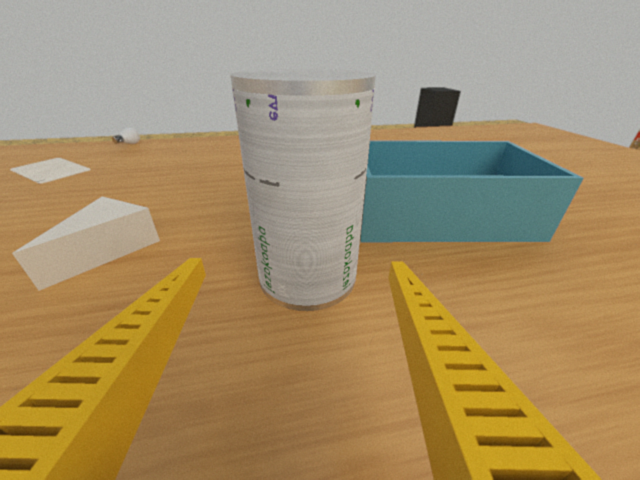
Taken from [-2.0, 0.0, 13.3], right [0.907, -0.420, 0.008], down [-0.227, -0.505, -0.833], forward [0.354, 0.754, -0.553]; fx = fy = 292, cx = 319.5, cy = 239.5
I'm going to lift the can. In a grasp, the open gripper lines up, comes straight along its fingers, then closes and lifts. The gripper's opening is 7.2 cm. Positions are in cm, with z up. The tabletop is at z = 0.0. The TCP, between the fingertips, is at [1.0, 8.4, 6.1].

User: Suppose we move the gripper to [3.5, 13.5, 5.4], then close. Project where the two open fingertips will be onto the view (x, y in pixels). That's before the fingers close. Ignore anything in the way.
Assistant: [243, 212] and [370, 214]

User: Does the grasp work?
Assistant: Yes
